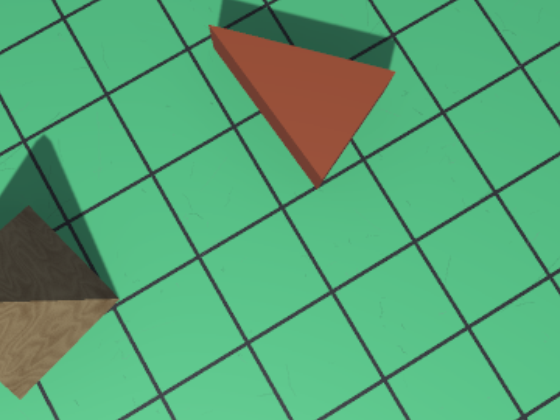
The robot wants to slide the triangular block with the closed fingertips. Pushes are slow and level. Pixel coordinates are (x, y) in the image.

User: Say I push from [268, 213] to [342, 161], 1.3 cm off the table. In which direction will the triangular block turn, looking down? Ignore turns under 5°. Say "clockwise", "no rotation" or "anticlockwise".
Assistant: anticlockwise
